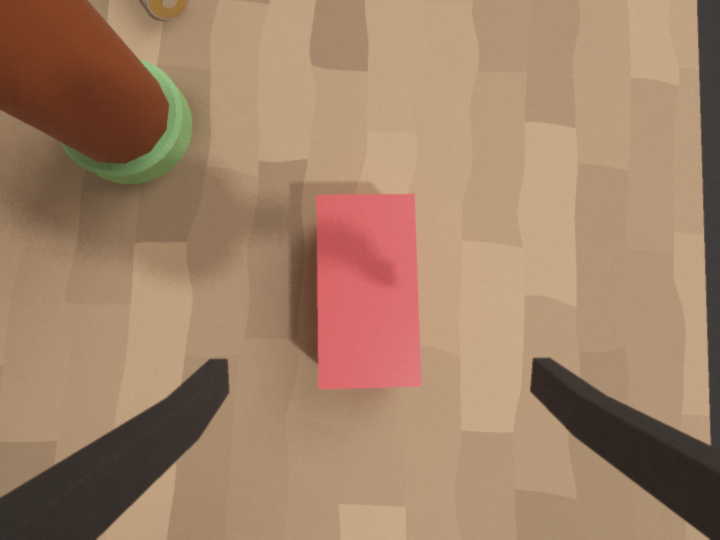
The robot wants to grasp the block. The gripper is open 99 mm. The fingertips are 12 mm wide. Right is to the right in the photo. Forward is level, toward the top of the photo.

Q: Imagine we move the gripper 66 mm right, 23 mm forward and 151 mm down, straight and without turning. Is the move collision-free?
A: No.
